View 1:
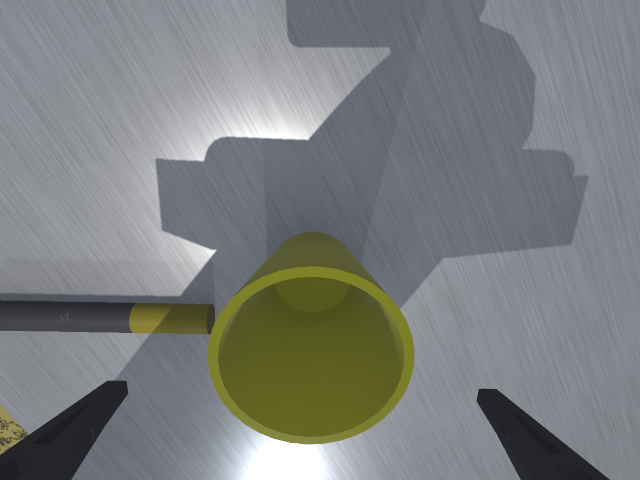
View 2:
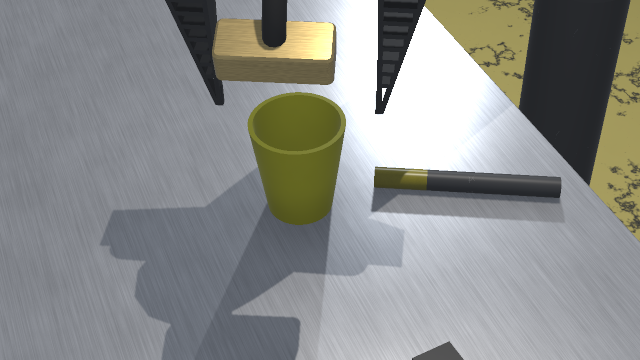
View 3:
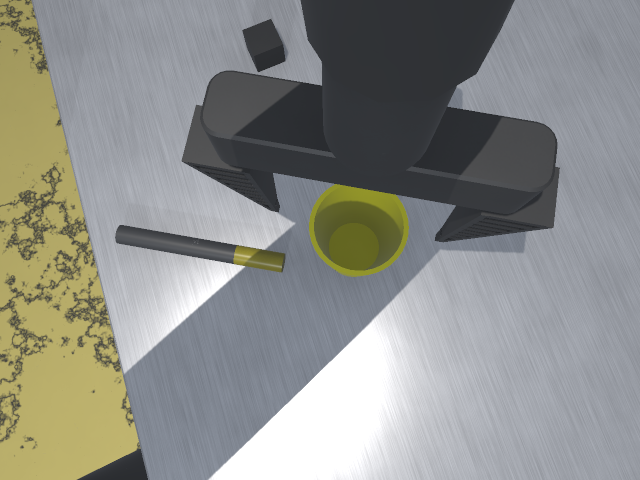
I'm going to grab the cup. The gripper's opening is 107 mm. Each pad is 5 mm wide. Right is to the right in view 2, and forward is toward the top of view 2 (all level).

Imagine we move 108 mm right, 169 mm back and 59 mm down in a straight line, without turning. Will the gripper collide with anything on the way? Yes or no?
No
